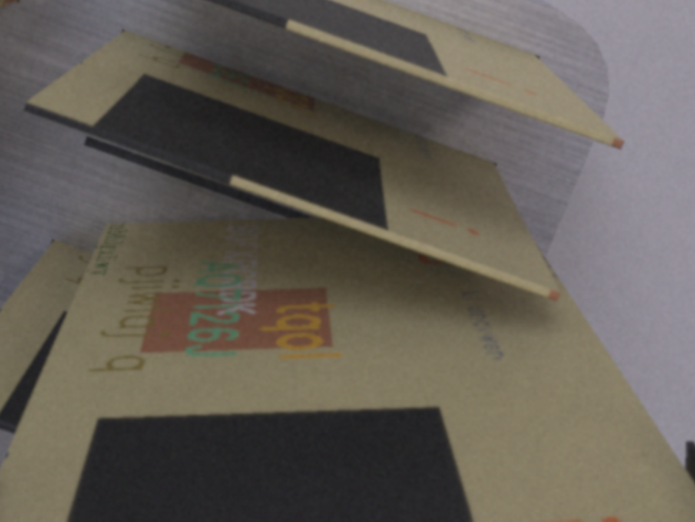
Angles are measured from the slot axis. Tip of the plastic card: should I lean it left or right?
Right.
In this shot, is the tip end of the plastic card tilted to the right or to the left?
It's tilted to the left.
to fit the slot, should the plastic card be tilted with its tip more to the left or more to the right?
right
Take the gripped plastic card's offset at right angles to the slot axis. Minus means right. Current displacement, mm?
-6 mm
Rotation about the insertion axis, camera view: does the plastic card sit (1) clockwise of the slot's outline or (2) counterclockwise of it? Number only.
2
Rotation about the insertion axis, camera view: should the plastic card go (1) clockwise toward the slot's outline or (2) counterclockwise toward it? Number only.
1
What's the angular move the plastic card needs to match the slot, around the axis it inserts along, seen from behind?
21 degrees clockwise
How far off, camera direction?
1 mm too close to the camera.
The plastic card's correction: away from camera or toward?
Away from the camera.
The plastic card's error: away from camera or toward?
Toward the camera.
